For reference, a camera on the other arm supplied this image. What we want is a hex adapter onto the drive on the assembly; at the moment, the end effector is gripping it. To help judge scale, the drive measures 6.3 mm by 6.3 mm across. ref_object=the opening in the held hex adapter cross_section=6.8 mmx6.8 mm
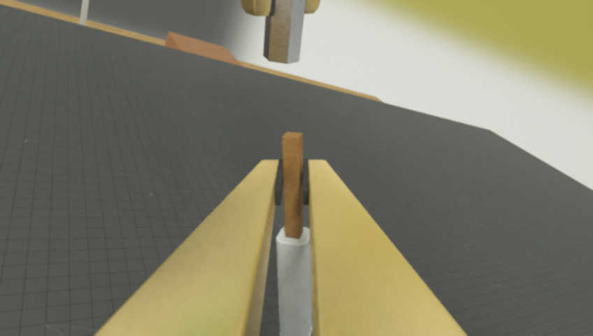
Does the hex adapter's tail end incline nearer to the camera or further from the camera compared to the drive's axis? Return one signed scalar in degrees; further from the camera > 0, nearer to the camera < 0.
-6
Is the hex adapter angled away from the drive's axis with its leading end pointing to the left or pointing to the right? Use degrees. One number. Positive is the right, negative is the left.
-7
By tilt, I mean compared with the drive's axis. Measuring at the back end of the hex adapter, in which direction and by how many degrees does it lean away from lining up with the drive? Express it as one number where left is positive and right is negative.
-7°
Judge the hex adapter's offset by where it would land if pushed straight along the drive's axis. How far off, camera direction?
8 mm too far from the camera.
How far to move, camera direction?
8 mm toward the camera.
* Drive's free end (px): (292, 135)
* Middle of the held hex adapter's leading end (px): (280, 59)
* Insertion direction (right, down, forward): [0.01, 0.91, 0.40]
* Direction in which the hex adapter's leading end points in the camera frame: [-0.11, 0.87, 0.49]
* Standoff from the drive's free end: 26 mm
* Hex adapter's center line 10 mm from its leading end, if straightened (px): (280, 29)
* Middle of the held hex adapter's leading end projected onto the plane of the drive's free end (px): (282, 128)
